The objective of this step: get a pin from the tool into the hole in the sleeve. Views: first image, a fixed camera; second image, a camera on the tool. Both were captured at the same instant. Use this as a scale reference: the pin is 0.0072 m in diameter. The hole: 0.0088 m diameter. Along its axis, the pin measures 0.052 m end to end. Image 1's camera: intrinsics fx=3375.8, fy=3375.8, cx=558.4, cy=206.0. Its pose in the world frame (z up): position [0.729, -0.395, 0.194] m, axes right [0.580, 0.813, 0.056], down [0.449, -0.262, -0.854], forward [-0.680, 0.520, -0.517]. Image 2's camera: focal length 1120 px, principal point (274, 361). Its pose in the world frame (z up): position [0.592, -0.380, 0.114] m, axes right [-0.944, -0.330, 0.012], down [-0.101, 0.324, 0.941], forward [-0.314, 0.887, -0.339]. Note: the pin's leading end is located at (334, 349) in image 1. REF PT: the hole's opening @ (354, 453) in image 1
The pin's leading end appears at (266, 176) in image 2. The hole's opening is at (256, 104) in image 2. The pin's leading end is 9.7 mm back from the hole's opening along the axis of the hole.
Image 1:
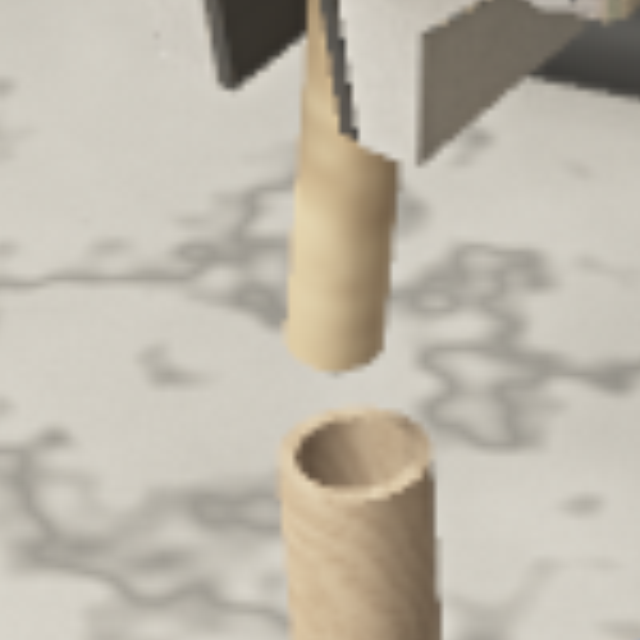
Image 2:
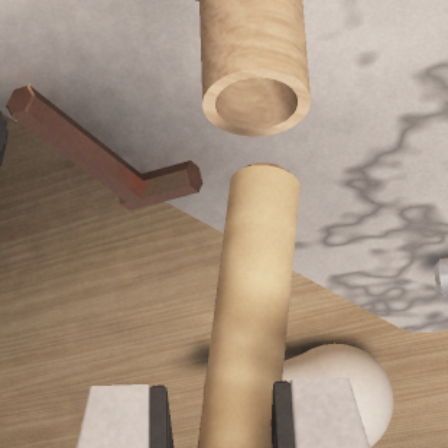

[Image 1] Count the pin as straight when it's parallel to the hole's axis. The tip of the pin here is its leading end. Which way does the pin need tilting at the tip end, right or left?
Right
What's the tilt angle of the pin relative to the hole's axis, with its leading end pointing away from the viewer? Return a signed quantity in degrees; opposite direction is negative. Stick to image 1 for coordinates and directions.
5
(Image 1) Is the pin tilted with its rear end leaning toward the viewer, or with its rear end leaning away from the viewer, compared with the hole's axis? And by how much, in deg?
Toward, 5°
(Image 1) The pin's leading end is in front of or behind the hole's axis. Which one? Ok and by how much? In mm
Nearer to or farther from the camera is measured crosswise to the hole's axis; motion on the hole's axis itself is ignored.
0 mm
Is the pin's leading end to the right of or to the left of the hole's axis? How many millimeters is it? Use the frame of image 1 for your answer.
Left, 1 mm
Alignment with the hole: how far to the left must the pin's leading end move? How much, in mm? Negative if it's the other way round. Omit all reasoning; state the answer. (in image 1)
-1
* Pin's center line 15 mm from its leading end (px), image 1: (347, 185)
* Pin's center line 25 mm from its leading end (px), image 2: (241, 404)
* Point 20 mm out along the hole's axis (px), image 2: (265, 269)
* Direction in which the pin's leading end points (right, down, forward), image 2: [0.09, -0.91, 0.40]
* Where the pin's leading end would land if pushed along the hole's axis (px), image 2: (261, 99)
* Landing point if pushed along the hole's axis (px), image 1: (341, 456)
